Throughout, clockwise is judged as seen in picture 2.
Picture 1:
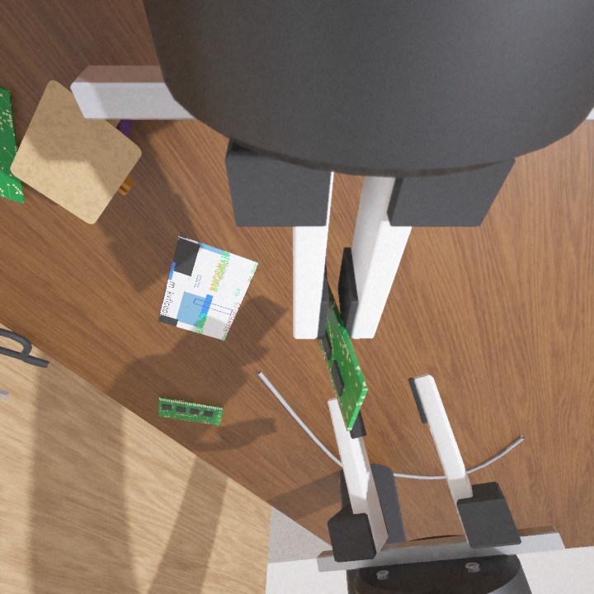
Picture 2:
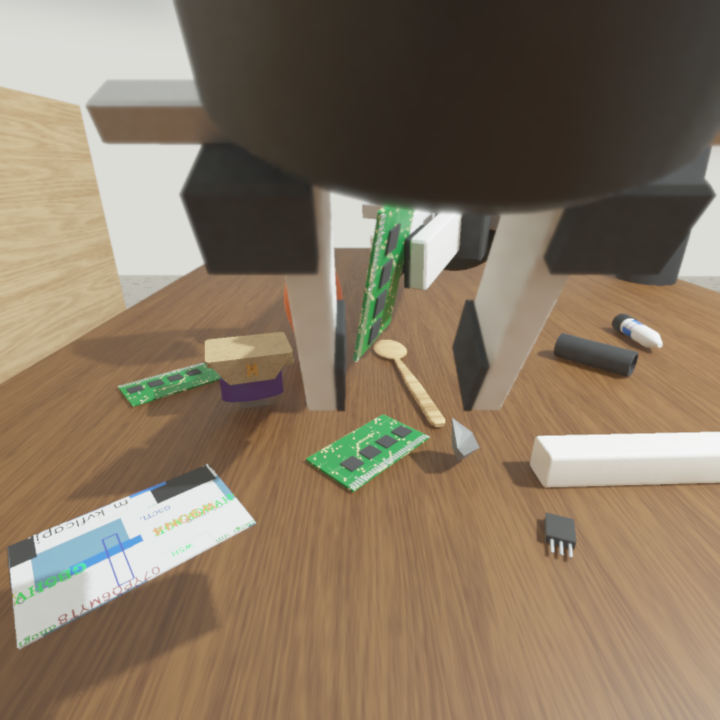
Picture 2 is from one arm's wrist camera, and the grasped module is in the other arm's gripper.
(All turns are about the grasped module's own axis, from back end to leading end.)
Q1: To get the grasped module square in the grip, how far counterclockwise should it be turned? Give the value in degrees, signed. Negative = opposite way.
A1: 13

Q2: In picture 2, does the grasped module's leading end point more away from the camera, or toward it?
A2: toward

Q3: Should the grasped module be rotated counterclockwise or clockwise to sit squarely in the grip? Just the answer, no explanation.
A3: counterclockwise
